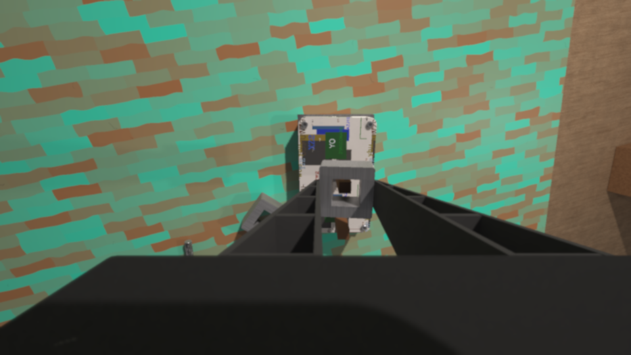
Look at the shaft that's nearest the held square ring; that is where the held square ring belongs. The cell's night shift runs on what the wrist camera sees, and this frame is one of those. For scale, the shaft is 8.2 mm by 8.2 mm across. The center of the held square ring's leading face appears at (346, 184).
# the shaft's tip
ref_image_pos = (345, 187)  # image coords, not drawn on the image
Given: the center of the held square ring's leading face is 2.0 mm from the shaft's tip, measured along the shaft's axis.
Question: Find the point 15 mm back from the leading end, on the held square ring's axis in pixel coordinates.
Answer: (346, 192)

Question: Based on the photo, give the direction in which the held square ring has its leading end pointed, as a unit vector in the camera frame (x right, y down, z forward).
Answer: [0.11, -0.28, 0.95]

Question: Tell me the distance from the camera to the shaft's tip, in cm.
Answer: 16.4 cm

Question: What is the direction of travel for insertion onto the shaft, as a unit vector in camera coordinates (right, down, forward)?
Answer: [0.00, -0.27, 0.96]

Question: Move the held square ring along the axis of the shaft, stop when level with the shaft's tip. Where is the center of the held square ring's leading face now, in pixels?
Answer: (345, 183)

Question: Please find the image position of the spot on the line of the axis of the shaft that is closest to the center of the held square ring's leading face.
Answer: (345, 188)

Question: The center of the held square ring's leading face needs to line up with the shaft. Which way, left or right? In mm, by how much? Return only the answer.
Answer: Left, 1.4 mm

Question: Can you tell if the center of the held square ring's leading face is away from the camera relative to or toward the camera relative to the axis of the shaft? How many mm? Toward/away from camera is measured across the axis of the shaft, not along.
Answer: Toward, 3.0 mm

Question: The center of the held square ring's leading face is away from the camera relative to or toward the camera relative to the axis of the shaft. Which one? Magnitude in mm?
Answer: Toward, 3.0 mm

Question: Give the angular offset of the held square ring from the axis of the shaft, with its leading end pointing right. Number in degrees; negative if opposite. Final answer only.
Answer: 6.1
